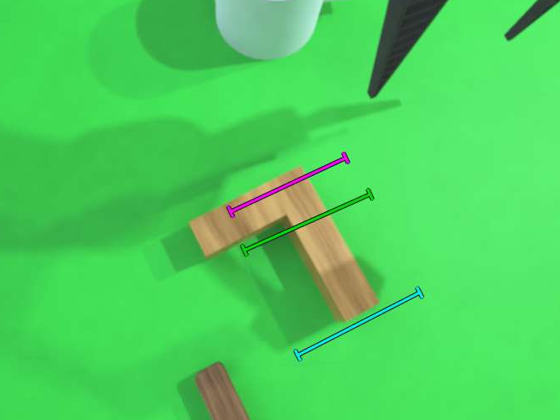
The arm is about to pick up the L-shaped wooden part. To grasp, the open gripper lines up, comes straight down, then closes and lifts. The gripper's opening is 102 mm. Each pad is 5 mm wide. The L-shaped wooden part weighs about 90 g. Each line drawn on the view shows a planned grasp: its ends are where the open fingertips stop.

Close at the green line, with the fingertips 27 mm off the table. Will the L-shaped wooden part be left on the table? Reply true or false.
false
